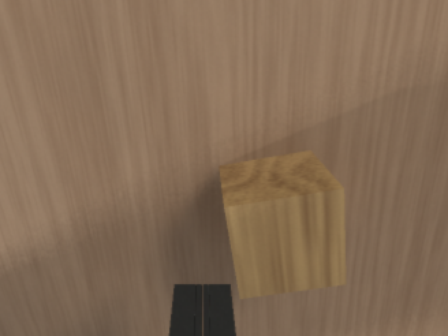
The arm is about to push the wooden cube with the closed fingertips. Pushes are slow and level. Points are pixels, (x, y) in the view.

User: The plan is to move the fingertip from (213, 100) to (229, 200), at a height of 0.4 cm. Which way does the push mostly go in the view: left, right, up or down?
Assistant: down

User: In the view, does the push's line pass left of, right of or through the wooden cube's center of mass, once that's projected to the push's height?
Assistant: Left of it

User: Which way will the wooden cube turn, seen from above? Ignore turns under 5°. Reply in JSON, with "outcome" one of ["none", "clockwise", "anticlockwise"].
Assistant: {"outcome": "anticlockwise"}
